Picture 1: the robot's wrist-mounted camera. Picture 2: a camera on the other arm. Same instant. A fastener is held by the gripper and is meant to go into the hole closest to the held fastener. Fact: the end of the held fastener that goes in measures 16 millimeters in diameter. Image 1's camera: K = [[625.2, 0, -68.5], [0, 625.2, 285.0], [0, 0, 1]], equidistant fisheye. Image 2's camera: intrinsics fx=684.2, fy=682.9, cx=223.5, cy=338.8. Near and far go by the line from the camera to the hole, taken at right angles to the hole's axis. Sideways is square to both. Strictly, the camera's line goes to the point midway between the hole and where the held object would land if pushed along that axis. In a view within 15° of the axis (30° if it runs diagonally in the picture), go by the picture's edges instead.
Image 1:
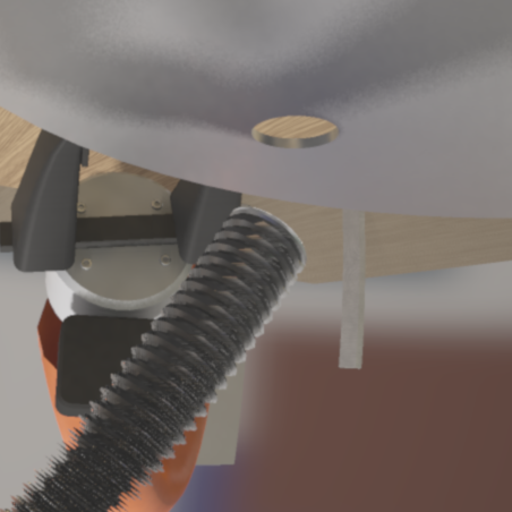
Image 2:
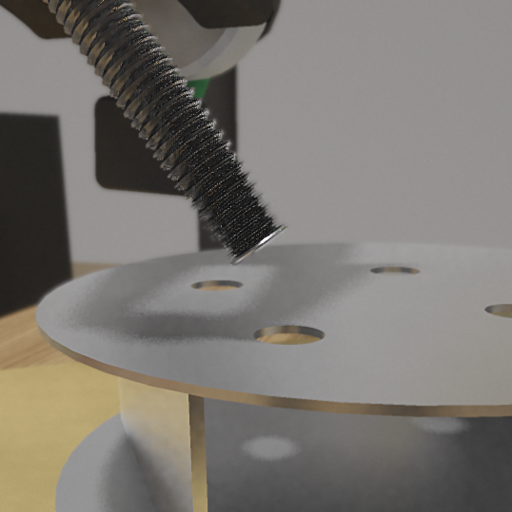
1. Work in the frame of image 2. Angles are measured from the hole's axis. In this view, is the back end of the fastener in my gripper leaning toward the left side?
Yes

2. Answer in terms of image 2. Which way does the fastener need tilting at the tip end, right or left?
Left

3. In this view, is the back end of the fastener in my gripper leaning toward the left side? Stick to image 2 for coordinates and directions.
Yes

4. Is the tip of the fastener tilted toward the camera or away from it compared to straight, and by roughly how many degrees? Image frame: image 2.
Toward the camera, 6°

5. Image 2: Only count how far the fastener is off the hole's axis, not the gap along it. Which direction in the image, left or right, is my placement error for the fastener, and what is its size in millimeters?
Left, 6.2 mm

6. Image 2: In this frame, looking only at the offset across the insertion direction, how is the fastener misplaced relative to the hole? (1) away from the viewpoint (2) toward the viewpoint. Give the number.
1

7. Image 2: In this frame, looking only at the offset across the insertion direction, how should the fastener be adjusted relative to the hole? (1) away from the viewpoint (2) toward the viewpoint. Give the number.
2

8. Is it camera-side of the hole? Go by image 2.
No.
